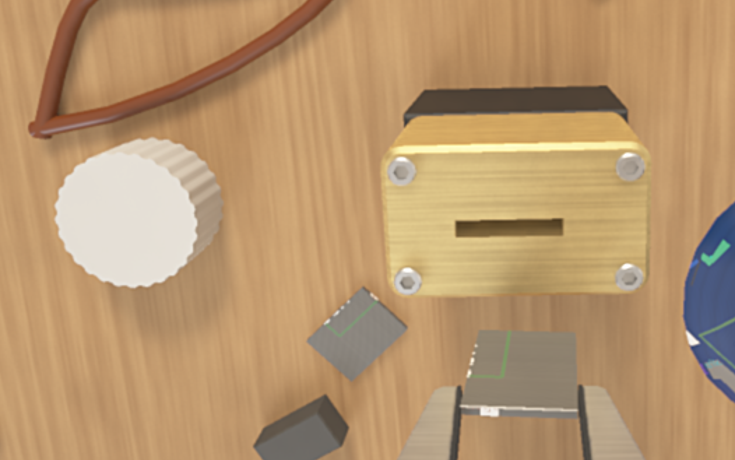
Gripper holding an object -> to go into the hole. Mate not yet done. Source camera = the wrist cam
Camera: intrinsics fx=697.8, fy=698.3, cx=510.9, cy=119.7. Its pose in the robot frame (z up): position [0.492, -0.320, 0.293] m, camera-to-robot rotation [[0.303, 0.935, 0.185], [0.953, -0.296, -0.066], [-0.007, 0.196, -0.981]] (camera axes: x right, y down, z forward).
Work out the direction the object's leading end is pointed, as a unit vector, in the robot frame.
[0.02, 0.07, -1.00]

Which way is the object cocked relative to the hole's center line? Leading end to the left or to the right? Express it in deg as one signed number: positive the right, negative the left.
4

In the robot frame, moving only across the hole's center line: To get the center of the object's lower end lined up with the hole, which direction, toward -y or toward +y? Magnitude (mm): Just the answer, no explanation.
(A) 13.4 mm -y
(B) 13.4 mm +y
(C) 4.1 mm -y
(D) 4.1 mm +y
D

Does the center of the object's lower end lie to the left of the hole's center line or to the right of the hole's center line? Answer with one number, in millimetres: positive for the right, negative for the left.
4.2

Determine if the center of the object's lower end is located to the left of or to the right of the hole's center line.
Right

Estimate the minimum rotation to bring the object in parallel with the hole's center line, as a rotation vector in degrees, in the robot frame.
[-4, 1, 0]

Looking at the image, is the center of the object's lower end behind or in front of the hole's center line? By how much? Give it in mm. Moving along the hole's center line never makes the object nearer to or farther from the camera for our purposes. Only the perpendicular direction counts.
27.4 mm behind
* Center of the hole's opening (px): (509, 228)
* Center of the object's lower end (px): (527, 334)
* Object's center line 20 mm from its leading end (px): (522, 379)
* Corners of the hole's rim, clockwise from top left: (454, 220), (563, 218), (564, 235), (455, 238)
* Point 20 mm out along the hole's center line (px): (508, 260)
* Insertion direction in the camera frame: [0.01, -0.20, 0.98]
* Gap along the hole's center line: 1.0 mm
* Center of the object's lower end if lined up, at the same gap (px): (509, 229)
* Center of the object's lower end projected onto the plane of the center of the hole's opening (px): (527, 332)
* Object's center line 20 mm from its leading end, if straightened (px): (528, 379)
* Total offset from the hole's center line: 27.7 mm
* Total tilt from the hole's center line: 4 deg
